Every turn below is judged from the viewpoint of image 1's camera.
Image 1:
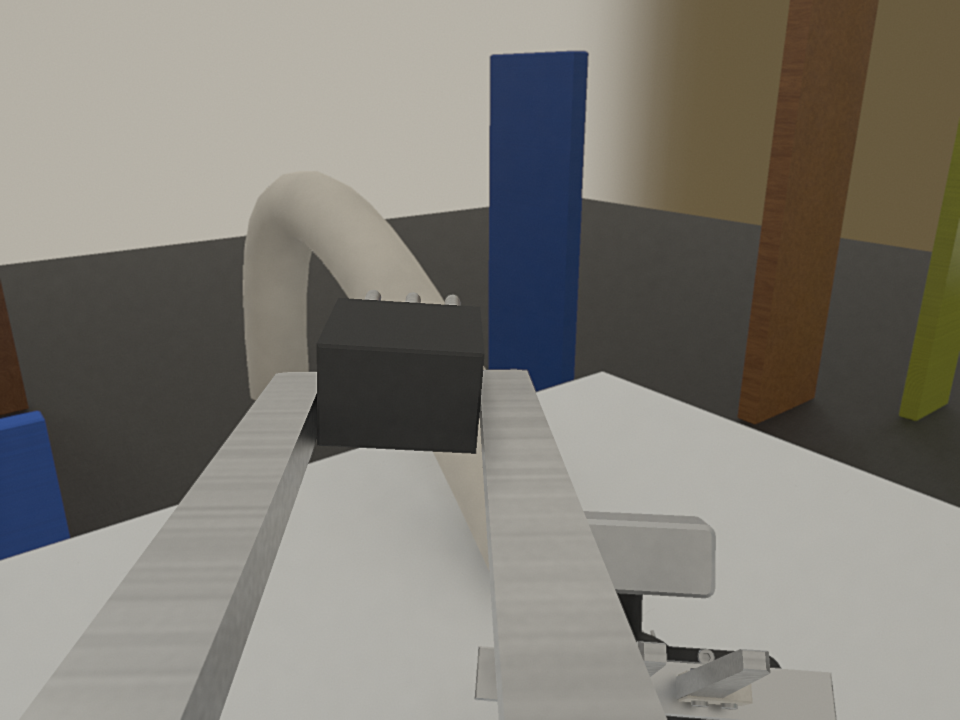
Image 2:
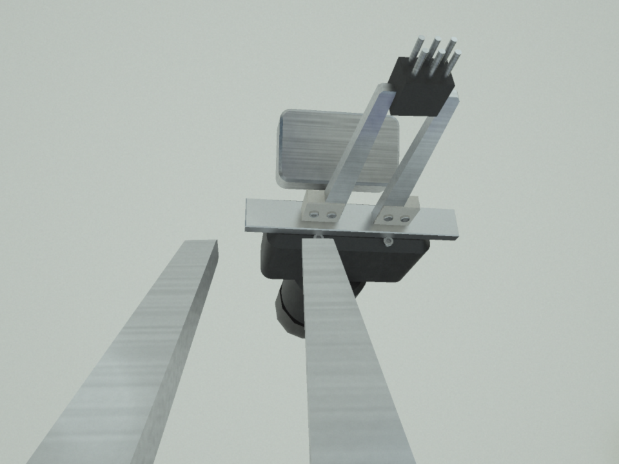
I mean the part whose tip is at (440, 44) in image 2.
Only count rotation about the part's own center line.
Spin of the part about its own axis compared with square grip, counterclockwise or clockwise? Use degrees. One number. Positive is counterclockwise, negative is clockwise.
-4.3
